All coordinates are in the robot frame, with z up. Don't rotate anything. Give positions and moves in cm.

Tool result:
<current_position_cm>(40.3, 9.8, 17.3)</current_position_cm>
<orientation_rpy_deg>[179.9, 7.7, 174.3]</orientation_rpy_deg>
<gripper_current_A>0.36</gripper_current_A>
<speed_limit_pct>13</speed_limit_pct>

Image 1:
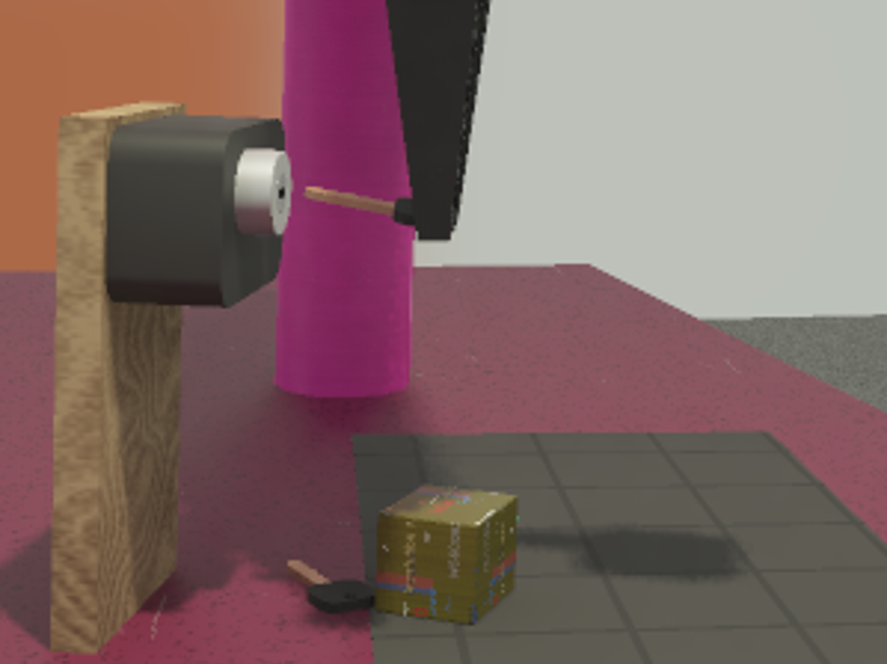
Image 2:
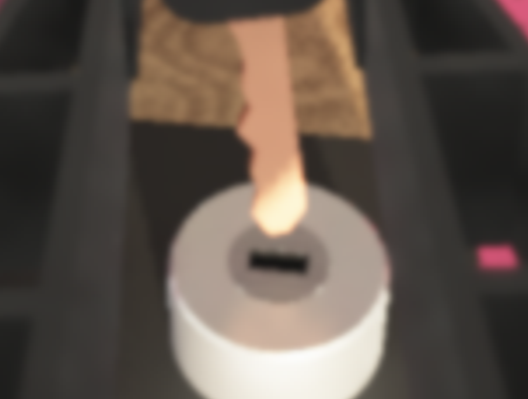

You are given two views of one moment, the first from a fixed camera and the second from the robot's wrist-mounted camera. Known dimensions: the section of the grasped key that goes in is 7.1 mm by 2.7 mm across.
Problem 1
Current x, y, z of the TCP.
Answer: (40.3, 9.8, 17.3)

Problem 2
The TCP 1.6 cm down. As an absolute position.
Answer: (40.3, 9.8, 15.7)
